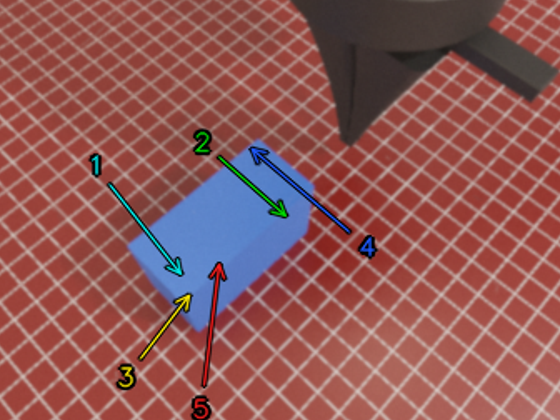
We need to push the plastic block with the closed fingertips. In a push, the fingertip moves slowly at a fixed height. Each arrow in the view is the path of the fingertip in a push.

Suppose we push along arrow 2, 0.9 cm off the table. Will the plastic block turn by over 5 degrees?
Yes
